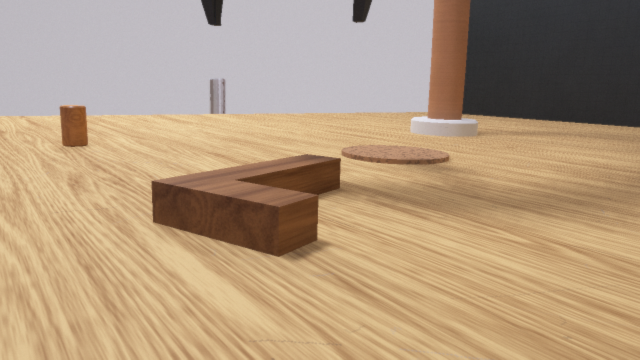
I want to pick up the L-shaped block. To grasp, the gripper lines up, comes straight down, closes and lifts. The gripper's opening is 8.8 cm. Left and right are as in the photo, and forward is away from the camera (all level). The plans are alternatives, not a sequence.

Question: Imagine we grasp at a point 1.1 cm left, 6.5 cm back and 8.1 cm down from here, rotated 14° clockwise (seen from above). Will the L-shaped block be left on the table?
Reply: No.

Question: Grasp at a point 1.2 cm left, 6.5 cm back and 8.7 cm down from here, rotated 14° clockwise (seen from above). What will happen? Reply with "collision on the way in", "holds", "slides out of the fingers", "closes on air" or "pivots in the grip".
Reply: holds

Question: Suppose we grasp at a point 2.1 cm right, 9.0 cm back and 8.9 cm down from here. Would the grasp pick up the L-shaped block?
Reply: No.

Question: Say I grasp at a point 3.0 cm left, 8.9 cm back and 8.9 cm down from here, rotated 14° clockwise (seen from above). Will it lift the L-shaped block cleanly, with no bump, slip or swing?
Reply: No

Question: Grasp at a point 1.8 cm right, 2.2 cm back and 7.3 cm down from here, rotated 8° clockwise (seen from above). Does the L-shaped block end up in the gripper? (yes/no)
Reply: no

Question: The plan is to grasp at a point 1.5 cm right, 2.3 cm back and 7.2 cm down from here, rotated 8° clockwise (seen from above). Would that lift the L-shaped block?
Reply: No

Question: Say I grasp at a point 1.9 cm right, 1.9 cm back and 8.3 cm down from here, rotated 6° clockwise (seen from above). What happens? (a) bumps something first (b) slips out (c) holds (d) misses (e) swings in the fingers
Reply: c

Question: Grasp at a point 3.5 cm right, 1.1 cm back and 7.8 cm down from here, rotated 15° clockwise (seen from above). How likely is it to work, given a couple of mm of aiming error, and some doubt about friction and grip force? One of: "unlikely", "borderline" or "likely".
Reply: borderline

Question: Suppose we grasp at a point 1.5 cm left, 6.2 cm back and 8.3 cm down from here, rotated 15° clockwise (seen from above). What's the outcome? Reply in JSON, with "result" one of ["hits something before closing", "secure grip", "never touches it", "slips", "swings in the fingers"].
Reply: {"result": "secure grip"}

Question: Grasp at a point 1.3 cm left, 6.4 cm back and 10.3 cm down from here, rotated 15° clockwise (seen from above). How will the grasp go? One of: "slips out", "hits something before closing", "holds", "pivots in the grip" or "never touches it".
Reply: hits something before closing
